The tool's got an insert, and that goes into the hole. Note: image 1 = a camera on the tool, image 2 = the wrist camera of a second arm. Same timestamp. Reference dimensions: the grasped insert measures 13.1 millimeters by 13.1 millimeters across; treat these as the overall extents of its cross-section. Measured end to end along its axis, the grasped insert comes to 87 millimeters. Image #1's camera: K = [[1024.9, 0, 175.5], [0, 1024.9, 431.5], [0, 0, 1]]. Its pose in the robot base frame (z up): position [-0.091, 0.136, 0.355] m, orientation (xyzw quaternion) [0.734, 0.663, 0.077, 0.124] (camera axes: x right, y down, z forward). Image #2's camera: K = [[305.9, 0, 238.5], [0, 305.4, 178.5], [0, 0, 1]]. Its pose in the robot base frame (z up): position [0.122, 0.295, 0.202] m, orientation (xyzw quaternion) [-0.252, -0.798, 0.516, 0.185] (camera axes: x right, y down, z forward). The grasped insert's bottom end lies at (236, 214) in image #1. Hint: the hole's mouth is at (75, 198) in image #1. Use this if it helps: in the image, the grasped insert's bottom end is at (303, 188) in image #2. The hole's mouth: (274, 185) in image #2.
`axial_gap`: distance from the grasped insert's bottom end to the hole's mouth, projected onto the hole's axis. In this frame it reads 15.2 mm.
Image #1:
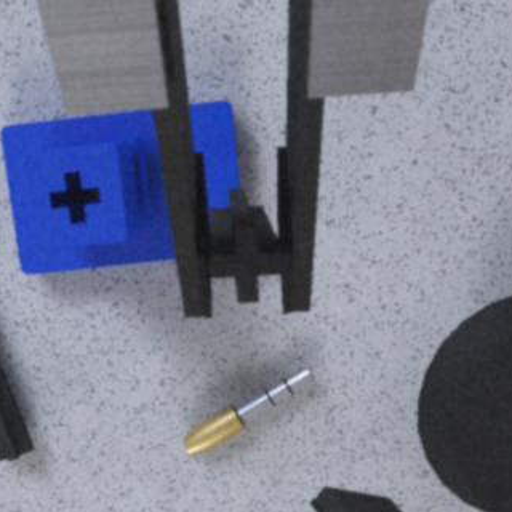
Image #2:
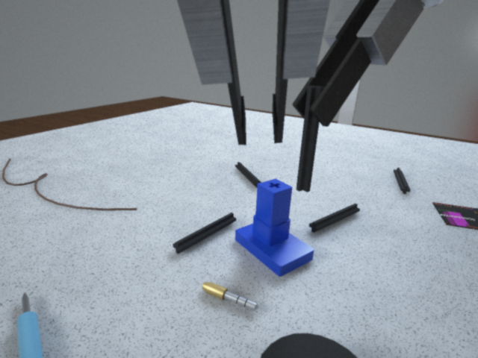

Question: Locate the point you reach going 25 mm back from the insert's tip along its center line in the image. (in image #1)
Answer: (239, 225)
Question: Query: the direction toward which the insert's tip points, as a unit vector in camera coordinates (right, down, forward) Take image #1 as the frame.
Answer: [0.04, -0.30, 0.95]
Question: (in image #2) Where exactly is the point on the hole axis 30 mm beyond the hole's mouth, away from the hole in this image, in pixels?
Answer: (277, 157)
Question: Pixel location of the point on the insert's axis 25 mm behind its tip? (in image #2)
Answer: (306, 162)
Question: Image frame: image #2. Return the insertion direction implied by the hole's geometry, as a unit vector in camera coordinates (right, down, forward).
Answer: [-0.03, 0.92, 0.40]
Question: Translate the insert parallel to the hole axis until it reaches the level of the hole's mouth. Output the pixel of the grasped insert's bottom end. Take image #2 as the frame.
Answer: (301, 204)
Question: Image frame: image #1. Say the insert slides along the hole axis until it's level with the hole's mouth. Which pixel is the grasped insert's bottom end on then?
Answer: (236, 209)
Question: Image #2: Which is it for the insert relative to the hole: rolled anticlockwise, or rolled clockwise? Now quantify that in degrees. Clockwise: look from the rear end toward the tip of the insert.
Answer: 3° clockwise
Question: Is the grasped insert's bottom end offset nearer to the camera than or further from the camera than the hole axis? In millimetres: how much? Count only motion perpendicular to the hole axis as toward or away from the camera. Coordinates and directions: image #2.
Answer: 35 mm nearer
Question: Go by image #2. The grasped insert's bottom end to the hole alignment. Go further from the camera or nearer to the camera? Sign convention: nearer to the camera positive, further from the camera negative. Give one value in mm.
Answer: -35
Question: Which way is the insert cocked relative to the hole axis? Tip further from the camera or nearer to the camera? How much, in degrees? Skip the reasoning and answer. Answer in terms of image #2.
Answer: 1° further
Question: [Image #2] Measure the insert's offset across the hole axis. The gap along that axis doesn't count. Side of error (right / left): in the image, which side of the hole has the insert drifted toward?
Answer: Right
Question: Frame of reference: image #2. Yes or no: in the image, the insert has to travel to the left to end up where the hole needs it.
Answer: Yes
